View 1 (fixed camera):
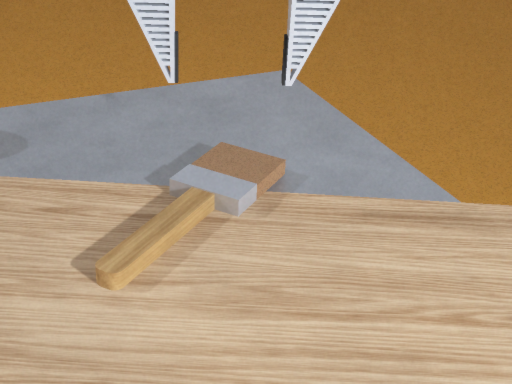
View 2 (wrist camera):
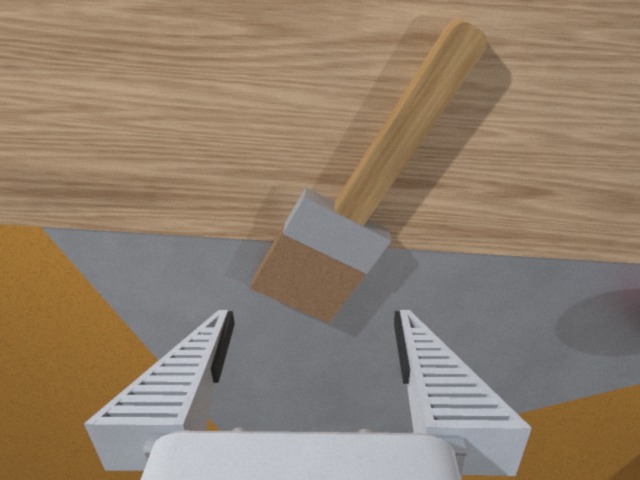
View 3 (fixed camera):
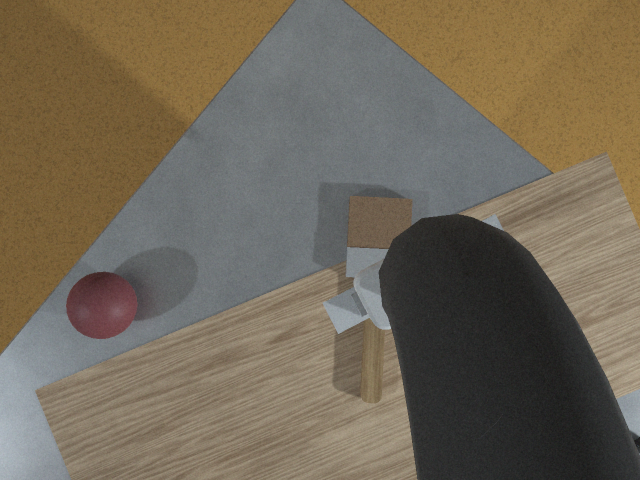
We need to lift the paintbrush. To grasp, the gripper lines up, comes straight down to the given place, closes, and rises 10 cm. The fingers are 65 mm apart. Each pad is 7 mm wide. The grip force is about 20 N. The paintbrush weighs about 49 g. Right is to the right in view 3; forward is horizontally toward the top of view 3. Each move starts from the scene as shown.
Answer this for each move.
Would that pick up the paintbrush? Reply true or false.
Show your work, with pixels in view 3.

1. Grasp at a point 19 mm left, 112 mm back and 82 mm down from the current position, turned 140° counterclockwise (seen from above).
Open fingertips: (334, 386) and (406, 402)
Their height above the table: 7 mm
Way in: clear.
The fingers overlap it by 5 mm from their tips.
Width at the pads: 18 mm
Once gripped, the pads press on it about 5° from head-on.
Weight: about 49 g
Center of mass: (376, 275), 105 mm horizontally from the middle of where it's gripped
The pads can hold that.
Answer: true

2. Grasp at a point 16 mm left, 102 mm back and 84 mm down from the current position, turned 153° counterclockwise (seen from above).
Open fingertips: (337, 382) and (410, 382)
Their height above the table: 5 mm
Way in: clear.
The fingers overlap it by 7 mm from their tips.
Width at the pads: 17 mm
Once gripped, the pads press on it head-on.
Weight: about 49 g
Center of mass: (376, 275), 94 mm horizontally from the middle of where it's gripped
The pads can hold that.
Answer: true

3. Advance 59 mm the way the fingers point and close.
Open fingertips: (360, 285) and (429, 250)
Their height above the table: 30 mm
Way in: clear.
Between the pads: nothing. They close 17 mm short of it.
Answer: false
